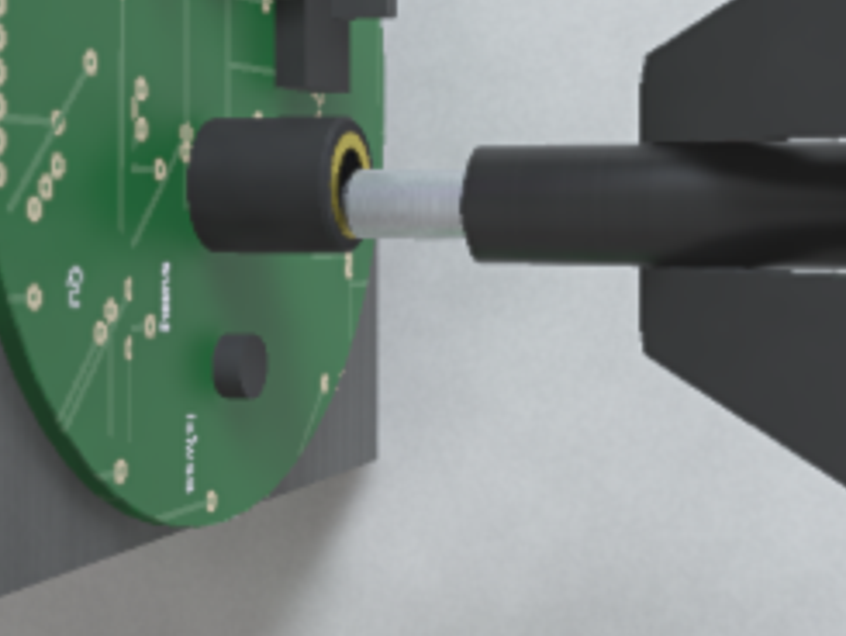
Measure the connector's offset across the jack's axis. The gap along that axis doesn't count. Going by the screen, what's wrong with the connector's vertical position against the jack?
It's low
